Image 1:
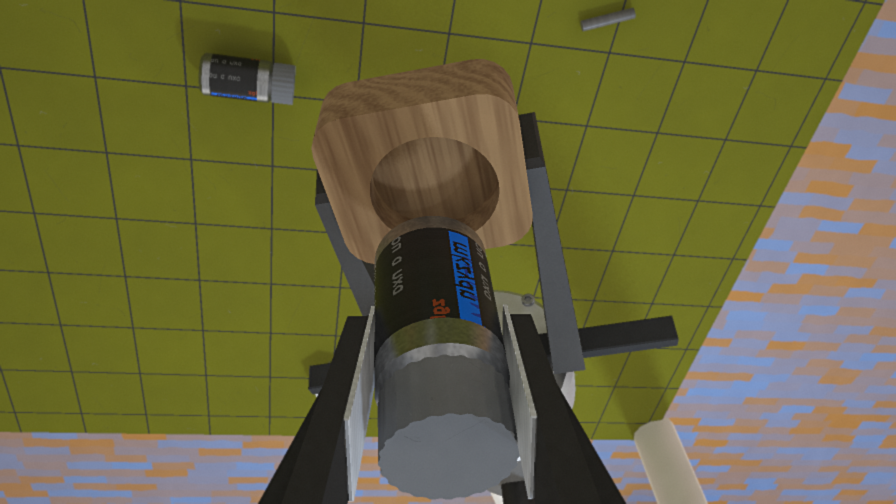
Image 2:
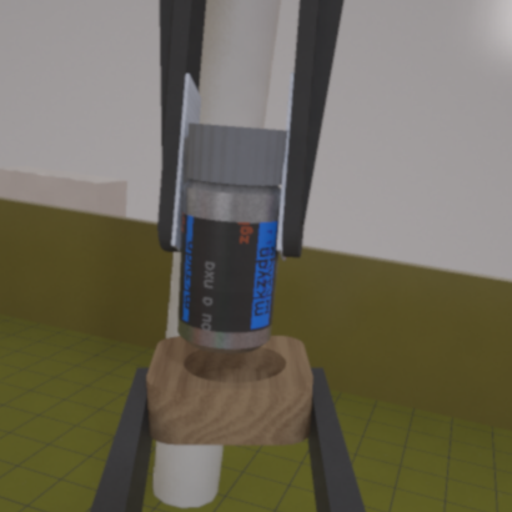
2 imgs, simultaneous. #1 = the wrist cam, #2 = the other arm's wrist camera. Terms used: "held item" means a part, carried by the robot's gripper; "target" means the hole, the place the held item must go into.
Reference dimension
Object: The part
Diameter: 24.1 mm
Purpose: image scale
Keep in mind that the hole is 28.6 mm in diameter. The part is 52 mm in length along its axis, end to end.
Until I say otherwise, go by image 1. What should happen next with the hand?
Swing the part's rear end 4° left and 2° to the far side, pivoting on its leading end. Move the part 10 mm to the near side. Then guide it straight in.
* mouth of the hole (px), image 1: [434, 193]
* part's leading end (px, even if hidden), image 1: [430, 255]
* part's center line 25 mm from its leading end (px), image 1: [437, 337]
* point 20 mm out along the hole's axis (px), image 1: [434, 252]
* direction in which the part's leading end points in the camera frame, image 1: [-0.08, -0.62, 0.78]
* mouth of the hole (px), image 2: [235, 362]
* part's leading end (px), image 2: [223, 340]
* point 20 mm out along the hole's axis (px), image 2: [234, 292]
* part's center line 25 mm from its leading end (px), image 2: [230, 244]
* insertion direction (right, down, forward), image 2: [0.00, 0.93, 0.36]
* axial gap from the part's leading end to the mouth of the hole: 10 mm
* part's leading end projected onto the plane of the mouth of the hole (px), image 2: [223, 375]
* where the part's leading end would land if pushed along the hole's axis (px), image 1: [430, 227]
